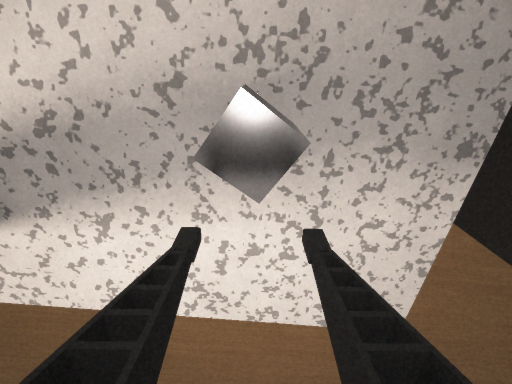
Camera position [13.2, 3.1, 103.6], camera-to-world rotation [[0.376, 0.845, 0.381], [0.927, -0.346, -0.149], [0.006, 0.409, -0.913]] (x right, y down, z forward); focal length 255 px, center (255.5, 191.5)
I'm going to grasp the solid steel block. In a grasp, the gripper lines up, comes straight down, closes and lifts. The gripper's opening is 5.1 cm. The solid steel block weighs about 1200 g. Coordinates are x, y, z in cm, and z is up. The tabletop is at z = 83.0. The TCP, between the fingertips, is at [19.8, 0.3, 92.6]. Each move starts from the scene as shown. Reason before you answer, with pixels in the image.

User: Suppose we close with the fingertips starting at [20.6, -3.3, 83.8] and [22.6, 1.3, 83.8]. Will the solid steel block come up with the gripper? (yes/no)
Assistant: Open fingertips: [217, 197] and [276, 198]
Their height above the table: 0.8 cm
Way in: clear.
Between the pads: nothing. They close 2.1 cm to the side of it.
Answer: no

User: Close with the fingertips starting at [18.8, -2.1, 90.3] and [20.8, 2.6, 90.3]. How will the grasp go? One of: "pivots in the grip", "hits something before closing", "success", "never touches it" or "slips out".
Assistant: Open fingertips: [208, 211] and [295, 213]
Their height above the table: 7.3 cm
Way in: clear.
Between the pads: nothing. They close 0.8 cm short of it.
Answer: never touches it

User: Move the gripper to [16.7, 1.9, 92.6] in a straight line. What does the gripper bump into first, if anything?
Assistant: Path of the gripper's tip: [251, 234] to [258, 168]
Height above the table: 9.6 cm to 9.6 cm
Nothing is in the way.
Answer: Nothing
